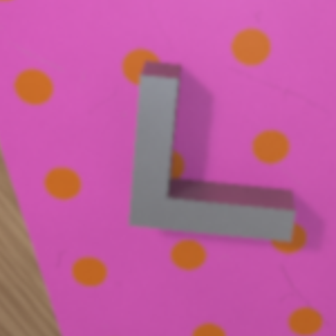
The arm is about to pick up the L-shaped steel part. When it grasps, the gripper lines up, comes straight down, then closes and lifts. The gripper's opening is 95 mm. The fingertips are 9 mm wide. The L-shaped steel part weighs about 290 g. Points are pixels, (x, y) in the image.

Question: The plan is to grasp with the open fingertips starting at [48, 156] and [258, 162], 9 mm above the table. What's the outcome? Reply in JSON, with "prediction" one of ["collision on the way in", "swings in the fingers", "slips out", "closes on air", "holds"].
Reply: {"prediction": "holds"}
